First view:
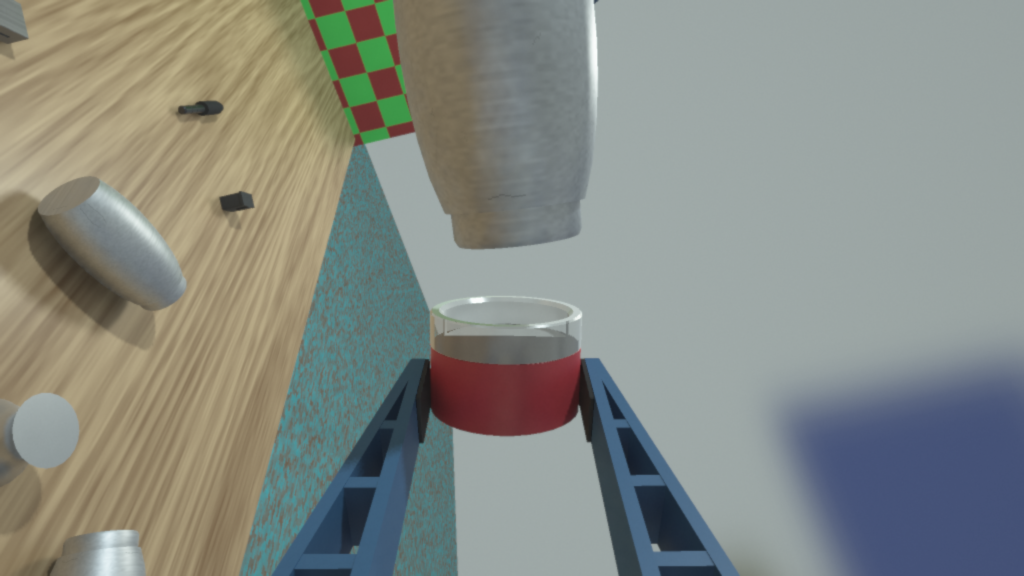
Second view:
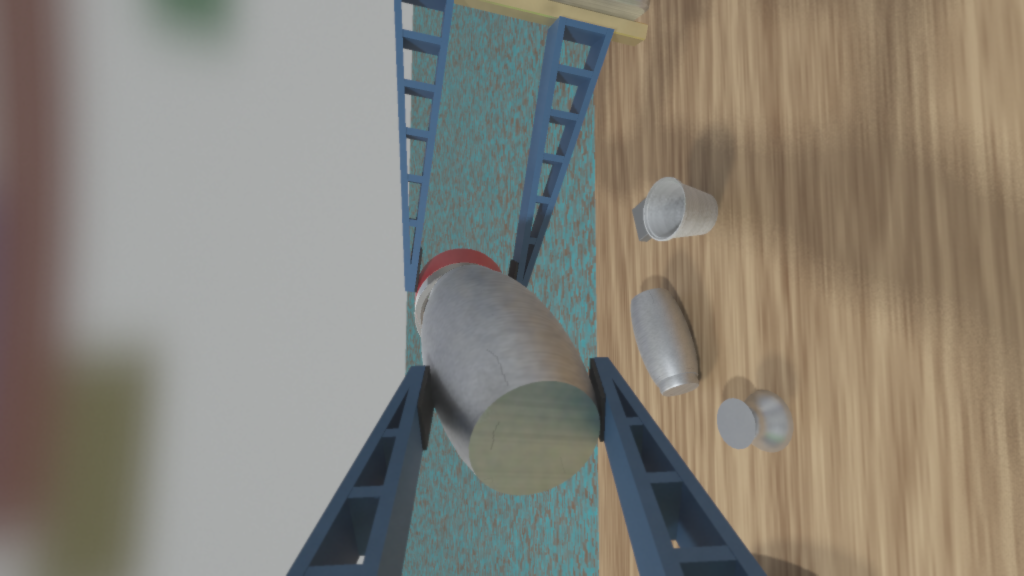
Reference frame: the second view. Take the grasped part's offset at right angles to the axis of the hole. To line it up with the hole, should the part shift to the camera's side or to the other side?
the other side

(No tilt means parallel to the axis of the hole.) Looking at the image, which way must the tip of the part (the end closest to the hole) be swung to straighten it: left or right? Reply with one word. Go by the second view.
right

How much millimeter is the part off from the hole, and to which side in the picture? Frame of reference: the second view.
2 mm to the right
